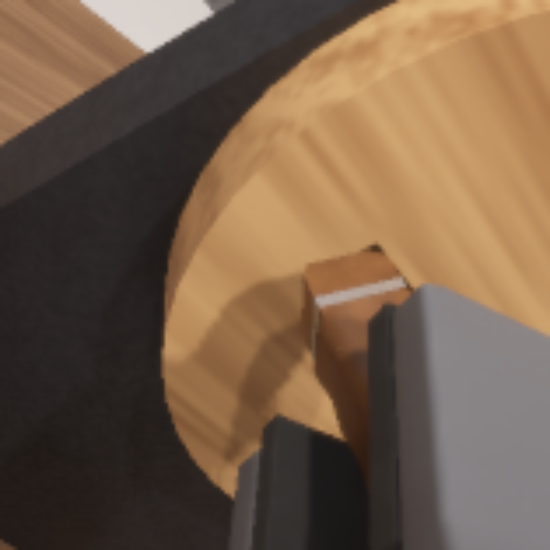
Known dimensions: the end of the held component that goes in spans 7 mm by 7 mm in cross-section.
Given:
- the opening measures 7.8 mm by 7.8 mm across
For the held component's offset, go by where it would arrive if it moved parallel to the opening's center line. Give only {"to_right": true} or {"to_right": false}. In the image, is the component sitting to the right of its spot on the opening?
{"to_right": false}

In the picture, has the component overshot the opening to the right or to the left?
It has overshot to the left.

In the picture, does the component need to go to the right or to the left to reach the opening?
It needs to go to the right.

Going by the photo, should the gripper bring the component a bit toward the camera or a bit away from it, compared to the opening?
A bit away from the camera, 4.8 mm.

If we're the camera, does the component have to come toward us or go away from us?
away from us

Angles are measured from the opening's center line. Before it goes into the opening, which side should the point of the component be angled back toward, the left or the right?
It should be angled back toward the right.

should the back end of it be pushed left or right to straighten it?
left

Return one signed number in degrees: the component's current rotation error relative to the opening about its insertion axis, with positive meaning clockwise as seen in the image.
32.4

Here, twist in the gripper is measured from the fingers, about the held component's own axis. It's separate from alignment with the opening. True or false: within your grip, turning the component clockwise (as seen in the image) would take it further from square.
False

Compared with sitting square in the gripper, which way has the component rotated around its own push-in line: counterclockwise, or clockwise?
It has rotated counterclockwise, by 28.8 degrees.

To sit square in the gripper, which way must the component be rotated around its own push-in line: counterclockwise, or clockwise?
It must be rotated clockwise, by 28.8 degrees.
